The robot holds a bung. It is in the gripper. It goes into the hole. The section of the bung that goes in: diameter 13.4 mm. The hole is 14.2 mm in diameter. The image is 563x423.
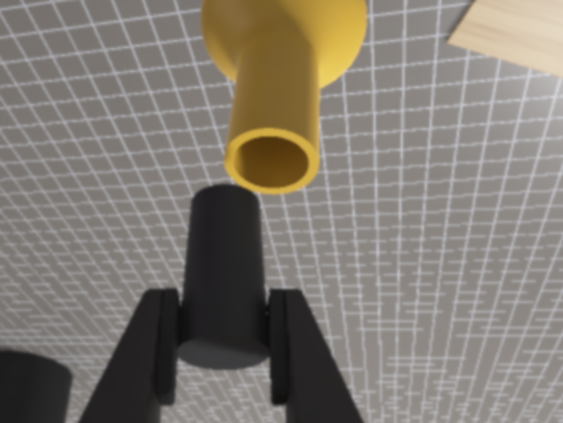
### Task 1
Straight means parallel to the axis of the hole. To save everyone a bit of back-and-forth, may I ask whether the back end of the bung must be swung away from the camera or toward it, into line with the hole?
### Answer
Toward
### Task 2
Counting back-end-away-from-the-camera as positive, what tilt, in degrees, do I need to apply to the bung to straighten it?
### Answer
-2.3 degrees
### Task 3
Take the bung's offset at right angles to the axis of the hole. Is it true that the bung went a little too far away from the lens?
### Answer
Yes
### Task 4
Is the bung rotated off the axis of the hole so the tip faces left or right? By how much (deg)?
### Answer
Left, 5.8 degrees
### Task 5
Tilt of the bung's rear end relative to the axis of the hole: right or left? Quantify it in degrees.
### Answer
Right, 5.8 degrees
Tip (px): (225, 205)
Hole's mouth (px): (270, 163)
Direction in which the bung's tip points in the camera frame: [0.00, -0.81, 0.58]
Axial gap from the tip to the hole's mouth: 8.9 mm
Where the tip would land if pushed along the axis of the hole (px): (230, 169)
